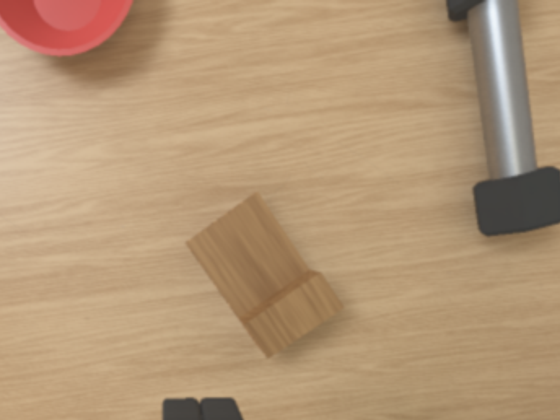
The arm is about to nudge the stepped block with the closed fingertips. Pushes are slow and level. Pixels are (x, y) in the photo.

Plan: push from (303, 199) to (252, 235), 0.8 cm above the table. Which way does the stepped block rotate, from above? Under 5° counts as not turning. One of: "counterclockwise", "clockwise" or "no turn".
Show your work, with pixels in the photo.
In the photo, it goes mostly left.
The center of mass is at (267, 285).
The push's line passes above the center of mass.
Pushing left, above the center of mass, turns it counterclockwise.
Answer: counterclockwise
